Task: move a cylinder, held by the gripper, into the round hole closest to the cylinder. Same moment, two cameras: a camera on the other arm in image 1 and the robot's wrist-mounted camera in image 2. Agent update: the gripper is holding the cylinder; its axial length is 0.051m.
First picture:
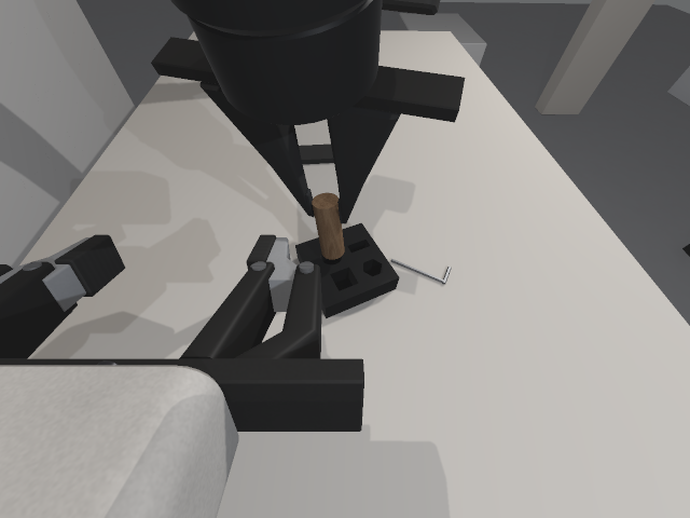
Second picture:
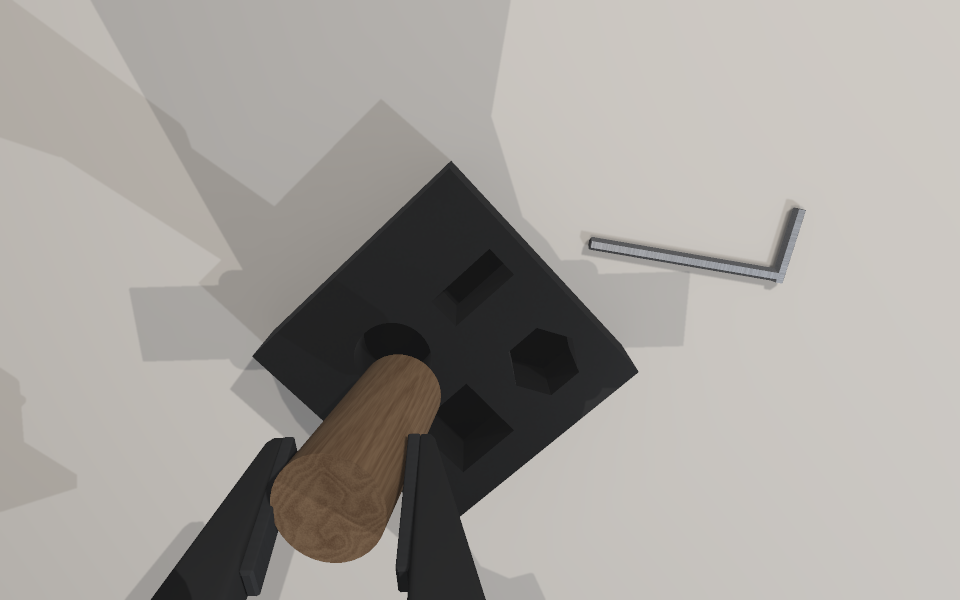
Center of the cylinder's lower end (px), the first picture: (333, 251)
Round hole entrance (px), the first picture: (331, 255)
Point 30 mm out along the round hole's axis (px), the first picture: (330, 232)
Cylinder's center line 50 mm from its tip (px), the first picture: (325, 201)
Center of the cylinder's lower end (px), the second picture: (400, 393)
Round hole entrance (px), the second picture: (392, 359)
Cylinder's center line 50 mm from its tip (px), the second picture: (329, 506)
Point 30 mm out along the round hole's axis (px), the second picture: (377, 415)
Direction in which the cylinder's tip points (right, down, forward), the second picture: [0.13, -0.21, 0.97]
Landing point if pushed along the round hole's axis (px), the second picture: (405, 372)
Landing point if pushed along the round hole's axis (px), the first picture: (333, 259)

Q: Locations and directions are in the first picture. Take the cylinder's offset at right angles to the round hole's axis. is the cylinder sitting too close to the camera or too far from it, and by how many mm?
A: too close to the camera, 4.3 mm

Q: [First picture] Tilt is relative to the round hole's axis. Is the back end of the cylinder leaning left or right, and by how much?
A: Left, 5°

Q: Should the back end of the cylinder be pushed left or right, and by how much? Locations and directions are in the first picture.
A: Right, 5°

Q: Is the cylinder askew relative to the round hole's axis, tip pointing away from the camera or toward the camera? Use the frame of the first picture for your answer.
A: Toward

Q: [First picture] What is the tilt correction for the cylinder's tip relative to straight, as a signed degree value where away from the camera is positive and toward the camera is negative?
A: +6°

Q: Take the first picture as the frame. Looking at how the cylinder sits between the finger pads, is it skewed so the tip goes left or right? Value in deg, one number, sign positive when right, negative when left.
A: 7

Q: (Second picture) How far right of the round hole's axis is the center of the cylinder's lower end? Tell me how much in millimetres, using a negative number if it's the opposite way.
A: 3.7

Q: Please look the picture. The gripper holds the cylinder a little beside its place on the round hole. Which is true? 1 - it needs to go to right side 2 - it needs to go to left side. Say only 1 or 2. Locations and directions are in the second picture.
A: 2

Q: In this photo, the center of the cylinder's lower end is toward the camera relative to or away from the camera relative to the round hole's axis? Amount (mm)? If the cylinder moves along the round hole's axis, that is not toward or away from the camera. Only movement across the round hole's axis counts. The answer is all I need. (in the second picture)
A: Away, 2.7 mm

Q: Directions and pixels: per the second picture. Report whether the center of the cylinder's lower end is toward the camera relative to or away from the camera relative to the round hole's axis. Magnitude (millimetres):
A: Away, 2.7 mm
